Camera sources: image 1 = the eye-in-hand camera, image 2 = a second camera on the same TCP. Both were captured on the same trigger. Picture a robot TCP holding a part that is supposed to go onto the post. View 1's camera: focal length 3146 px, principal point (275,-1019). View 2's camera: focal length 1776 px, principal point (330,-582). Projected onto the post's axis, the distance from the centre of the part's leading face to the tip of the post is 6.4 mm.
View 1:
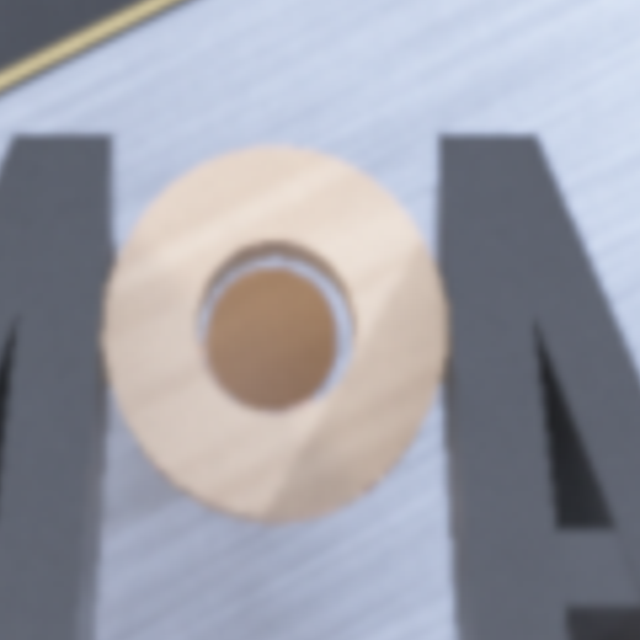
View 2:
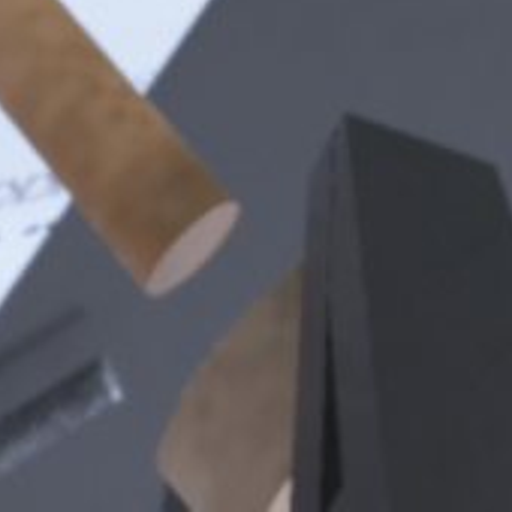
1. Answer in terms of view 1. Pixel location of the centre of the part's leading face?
(275,343)

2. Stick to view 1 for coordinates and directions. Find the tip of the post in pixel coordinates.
(272,337)

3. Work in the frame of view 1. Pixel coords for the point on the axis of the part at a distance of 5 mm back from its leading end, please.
(275,330)

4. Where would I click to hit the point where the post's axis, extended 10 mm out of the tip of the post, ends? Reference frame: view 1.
(286,311)

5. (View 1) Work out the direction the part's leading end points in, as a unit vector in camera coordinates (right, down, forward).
[0.00, 0.49, 0.87]

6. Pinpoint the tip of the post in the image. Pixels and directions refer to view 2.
(192,248)

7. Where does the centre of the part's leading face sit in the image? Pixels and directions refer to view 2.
(263,349)

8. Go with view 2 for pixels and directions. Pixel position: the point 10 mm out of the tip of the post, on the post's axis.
(320,403)

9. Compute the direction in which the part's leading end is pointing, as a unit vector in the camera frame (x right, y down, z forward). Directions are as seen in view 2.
[-0.70, -0.49, 0.52]

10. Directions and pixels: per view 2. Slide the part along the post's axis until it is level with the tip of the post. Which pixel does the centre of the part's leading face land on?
(183,252)

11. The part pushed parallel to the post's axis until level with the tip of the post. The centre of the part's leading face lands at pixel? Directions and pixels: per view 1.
(267,358)

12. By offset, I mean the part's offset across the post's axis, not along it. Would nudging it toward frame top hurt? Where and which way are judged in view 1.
No

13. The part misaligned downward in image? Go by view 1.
Yes

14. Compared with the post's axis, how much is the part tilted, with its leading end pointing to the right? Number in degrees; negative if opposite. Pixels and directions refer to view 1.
3

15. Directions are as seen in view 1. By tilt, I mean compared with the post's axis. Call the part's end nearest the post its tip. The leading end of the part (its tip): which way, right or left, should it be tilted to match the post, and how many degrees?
Left, 3°

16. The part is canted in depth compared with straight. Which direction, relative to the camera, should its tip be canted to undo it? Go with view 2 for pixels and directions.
Toward the camera
